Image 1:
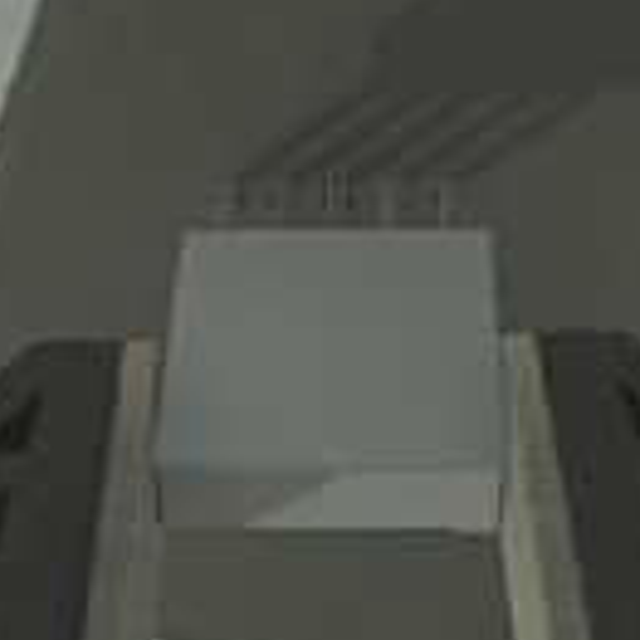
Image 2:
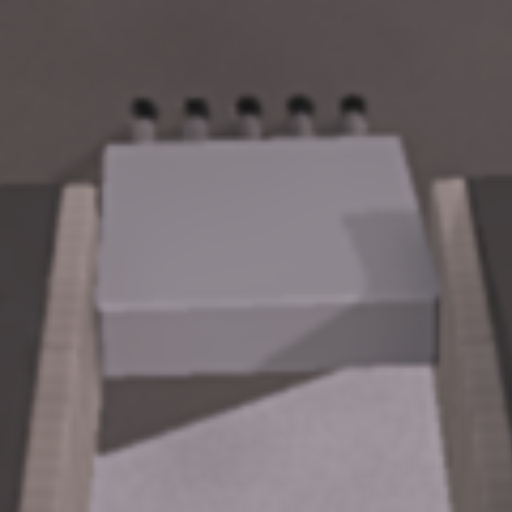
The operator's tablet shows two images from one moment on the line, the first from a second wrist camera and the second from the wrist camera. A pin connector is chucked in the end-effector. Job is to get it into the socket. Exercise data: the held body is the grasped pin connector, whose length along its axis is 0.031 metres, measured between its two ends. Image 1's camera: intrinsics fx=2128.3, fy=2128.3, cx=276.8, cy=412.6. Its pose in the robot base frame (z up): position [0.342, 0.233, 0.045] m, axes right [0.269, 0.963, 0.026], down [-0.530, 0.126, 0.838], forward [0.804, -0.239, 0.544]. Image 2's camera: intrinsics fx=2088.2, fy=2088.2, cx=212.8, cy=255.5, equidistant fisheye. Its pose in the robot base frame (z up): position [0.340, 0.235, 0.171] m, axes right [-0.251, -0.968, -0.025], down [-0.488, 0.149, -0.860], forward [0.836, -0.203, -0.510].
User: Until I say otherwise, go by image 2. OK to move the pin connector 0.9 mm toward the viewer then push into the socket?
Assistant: Not yet. Swing the pin connector's rear end 5° away from the viewer, pivoting on its tip. Then make that move, and guide it straight in.
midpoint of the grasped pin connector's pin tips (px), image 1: [339, 190]
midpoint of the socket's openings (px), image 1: [340, 199]
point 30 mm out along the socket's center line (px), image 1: [345, 461]
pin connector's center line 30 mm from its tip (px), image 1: [329, 492]
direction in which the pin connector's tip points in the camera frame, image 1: [0.04, -0.62, 0.79]
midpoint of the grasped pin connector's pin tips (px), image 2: [248, 124]
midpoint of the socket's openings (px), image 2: [247, 110]
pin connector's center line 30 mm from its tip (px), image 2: [269, 332]
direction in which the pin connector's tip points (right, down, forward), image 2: [-0.02, -0.43, 0.90]
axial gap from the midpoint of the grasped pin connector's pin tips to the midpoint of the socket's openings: 0.4 mm
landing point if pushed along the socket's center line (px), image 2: [248, 122]
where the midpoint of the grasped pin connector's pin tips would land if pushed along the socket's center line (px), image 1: [339, 187]
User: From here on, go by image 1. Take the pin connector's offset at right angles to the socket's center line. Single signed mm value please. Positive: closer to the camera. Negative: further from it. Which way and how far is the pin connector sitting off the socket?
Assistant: 0.9
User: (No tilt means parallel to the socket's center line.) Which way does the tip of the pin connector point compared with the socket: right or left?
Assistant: Right
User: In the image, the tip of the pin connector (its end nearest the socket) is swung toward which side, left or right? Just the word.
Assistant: right
